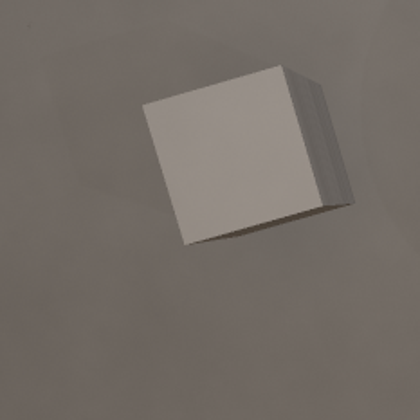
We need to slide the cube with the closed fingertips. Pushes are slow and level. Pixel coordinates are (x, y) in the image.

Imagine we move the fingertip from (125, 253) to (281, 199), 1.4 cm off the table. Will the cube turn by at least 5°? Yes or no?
Yes
